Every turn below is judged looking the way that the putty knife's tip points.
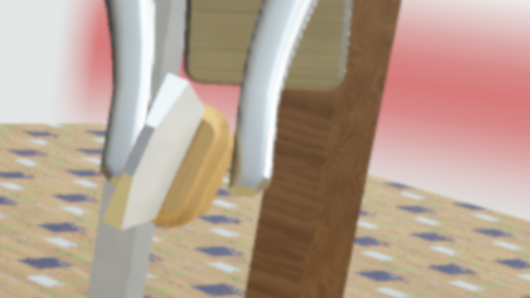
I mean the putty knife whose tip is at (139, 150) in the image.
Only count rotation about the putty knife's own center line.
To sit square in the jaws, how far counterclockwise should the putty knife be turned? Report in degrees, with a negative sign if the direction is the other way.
-19.3
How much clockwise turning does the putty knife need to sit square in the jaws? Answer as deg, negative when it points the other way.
19.3
